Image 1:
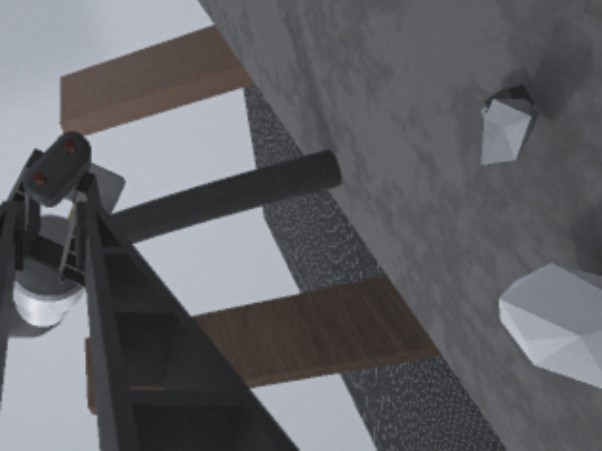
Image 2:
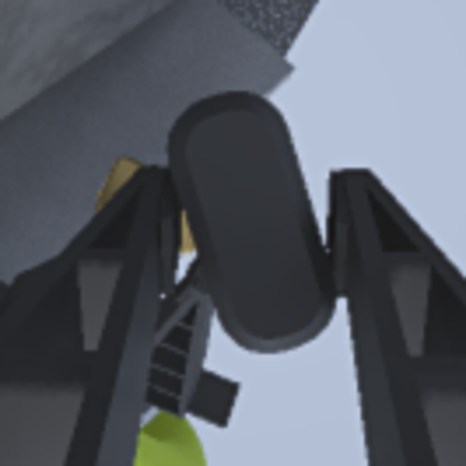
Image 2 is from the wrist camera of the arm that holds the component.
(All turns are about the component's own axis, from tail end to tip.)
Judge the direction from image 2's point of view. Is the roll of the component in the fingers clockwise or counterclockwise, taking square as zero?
Counterclockwise
